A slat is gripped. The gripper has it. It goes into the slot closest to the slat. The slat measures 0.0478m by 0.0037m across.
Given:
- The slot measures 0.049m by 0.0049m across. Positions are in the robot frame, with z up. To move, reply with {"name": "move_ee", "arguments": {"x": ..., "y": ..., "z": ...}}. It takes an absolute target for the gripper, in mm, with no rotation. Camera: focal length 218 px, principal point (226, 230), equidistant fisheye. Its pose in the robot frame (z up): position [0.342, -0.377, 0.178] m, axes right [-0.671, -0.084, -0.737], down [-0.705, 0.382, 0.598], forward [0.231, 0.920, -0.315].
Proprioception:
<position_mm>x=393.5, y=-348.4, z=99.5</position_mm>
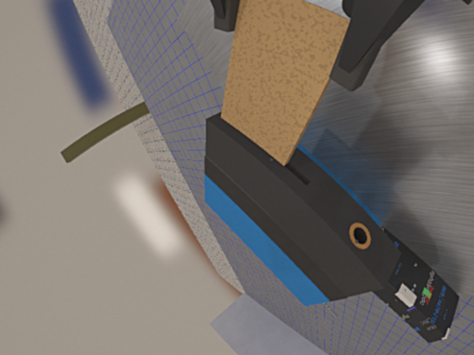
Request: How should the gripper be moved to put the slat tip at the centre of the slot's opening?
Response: {"name": "move_ee", "arguments": {"x": 379.7, "y": -340.2, "z": 90.8}}
